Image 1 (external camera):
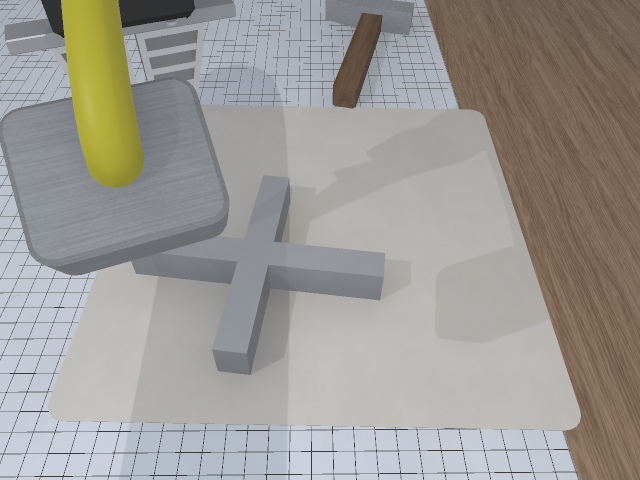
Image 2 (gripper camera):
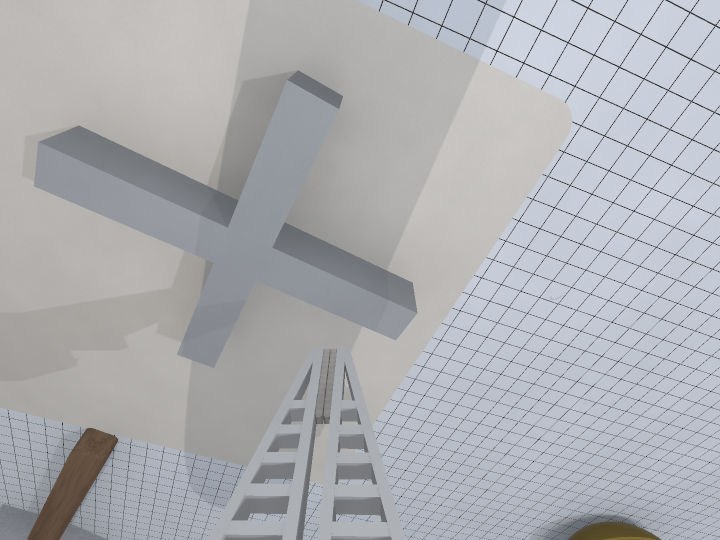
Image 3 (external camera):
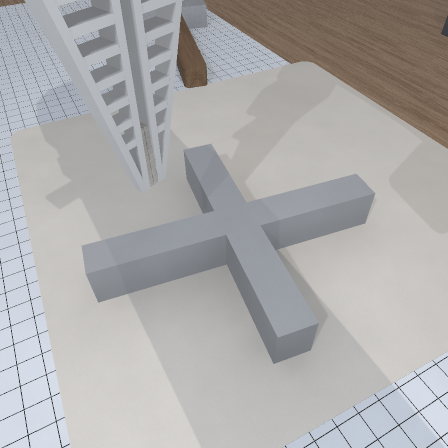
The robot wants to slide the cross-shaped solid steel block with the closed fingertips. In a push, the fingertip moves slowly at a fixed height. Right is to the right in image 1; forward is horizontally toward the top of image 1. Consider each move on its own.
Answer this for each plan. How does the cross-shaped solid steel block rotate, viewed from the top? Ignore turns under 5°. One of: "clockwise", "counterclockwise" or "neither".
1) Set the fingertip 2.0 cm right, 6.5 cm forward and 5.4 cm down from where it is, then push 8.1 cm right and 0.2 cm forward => clockwise
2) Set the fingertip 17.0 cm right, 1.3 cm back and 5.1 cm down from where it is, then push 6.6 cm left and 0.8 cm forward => neither
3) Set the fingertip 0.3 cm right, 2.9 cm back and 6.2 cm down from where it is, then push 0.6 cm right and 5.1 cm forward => clockwise
